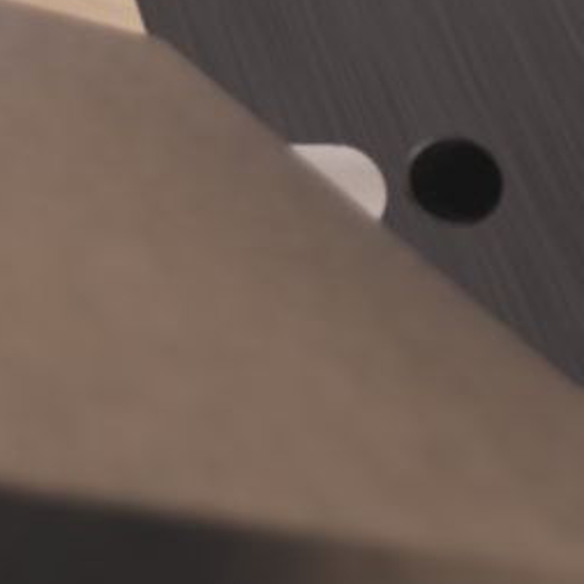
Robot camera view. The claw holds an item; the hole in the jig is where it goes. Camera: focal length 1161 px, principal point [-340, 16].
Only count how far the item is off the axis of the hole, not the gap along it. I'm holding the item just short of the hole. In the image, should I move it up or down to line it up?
up

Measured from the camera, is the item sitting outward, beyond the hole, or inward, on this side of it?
Inward

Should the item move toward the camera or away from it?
away
